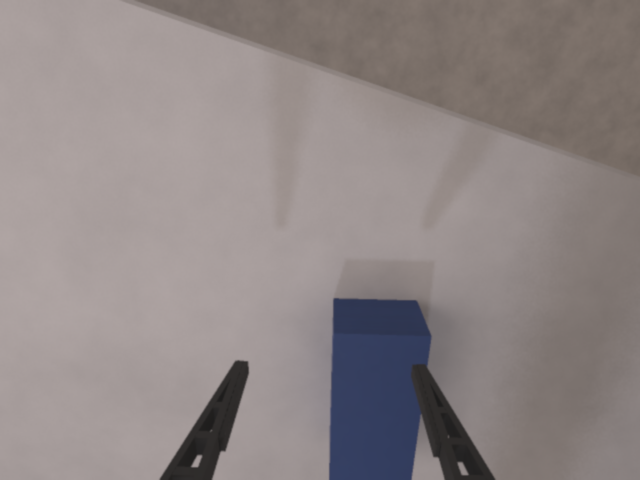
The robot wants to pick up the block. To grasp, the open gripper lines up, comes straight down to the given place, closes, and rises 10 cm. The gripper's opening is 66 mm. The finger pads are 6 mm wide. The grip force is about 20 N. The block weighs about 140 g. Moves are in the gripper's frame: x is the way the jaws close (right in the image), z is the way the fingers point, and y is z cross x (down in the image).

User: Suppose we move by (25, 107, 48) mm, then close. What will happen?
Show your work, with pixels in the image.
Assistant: Open fingertips: (316, 455) and (422, 458)
Their height above the table: 11 mm
Way in: clear.
Between the pads: nothing. They close 3 mm to the side of it.
Answer: The fingers miss it, and close on air.
